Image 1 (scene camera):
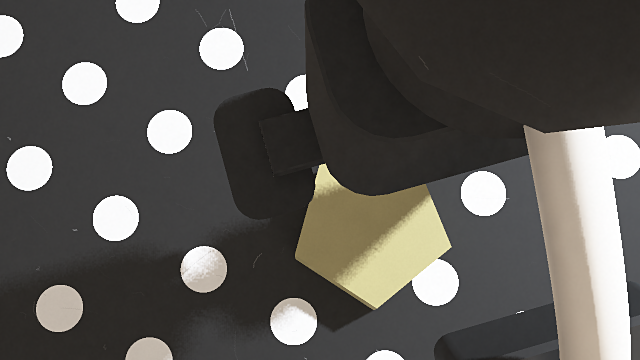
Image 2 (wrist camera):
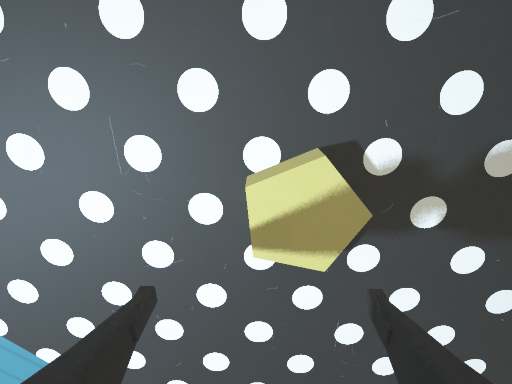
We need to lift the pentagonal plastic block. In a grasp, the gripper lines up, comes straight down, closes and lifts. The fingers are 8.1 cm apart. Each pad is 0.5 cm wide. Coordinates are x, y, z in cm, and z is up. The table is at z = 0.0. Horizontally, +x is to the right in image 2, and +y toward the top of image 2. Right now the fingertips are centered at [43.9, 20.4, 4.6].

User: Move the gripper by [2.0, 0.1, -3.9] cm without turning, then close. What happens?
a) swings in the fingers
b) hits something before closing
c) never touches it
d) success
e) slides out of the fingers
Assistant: d
